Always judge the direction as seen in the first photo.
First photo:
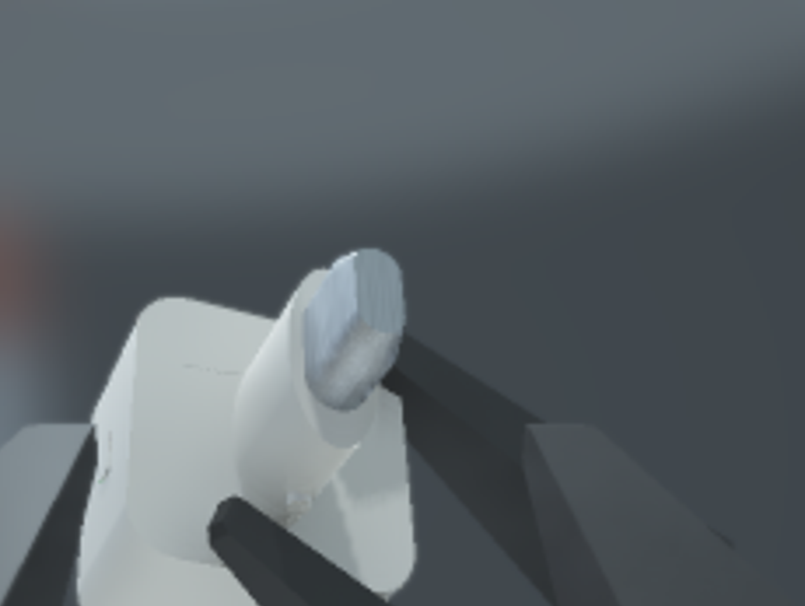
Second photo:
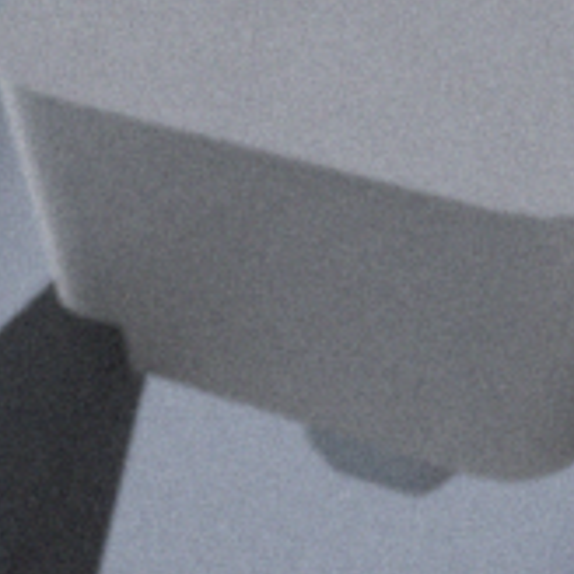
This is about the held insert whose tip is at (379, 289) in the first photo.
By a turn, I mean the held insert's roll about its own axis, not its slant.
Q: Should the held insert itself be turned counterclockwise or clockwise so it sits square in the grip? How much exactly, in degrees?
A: Clockwise, 20.8 degrees
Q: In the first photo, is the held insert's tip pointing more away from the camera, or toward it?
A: Toward
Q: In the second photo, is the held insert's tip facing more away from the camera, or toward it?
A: Away
